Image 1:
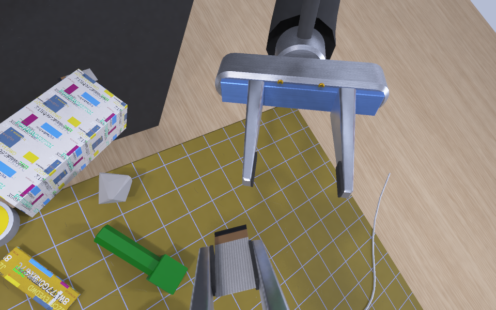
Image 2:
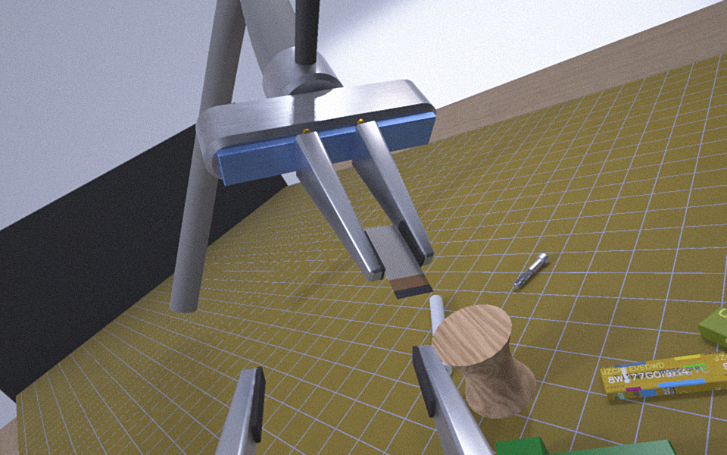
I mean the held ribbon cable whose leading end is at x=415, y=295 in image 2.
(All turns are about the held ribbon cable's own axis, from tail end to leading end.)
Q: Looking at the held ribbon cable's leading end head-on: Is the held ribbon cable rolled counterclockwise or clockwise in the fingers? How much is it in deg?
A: Clockwise, 11°
